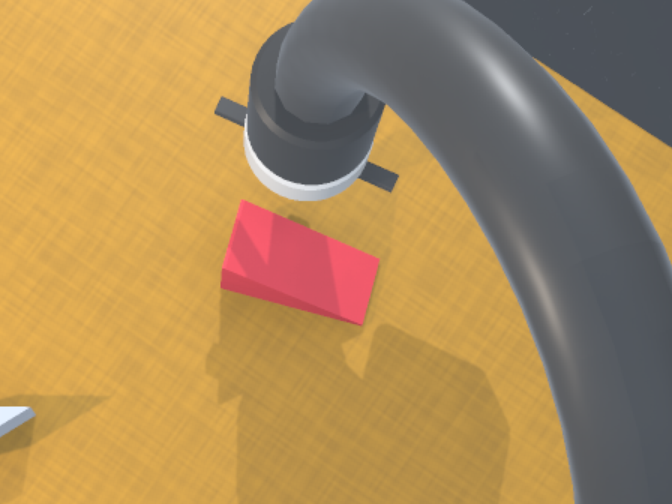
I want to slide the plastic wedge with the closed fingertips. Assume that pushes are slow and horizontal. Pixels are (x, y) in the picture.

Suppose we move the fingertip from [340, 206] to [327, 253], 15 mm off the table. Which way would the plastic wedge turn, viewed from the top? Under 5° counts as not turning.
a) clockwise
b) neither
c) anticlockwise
a
